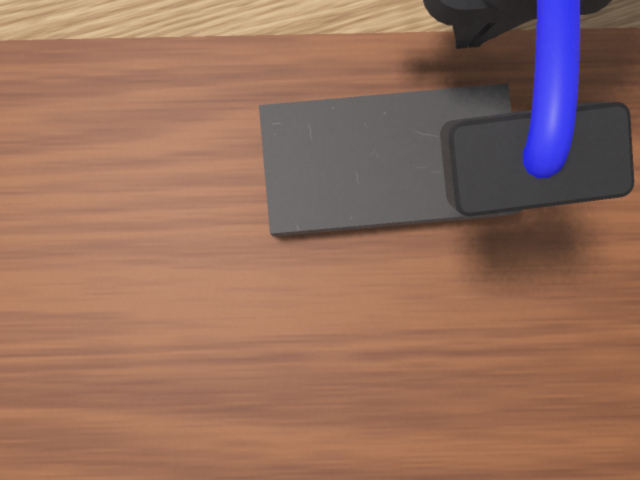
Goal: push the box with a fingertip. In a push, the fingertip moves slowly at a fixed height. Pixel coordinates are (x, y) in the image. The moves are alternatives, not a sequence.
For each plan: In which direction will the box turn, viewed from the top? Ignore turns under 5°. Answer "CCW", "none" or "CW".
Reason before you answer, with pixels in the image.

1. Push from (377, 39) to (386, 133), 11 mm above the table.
Center of mass: (387, 161)
Looking along the push, its line passes 2 mm left of the center of mass.
That leaves almost no lever to turn it.
Answer: none

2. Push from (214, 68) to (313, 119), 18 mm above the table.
Center of mass: (387, 161)
Looking along the push, its line passes 2 mm left of the center of mass.
The fingertip meets that side 57° from head-on, so it slides along it, and the force ends up right of the center of mass.
That turns it counterclockwise.
Answer: CCW
